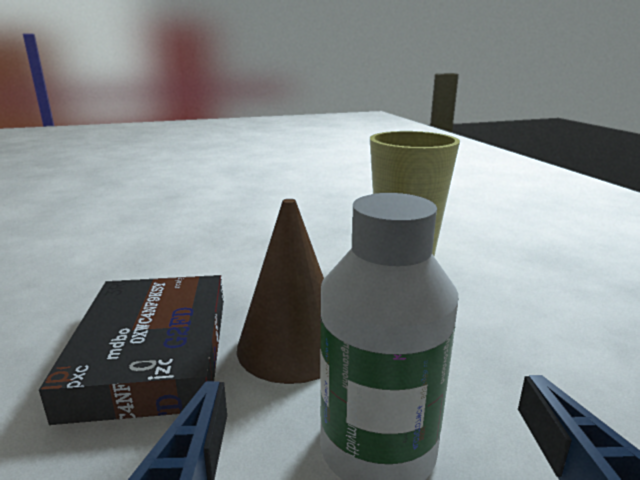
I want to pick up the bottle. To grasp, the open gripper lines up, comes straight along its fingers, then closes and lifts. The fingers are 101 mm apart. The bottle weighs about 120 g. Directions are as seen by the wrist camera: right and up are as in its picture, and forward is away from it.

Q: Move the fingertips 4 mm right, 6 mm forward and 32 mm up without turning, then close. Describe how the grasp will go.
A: It's held firmly, and lifts cleanly.

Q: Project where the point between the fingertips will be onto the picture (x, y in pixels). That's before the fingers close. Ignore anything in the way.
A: (385, 299)
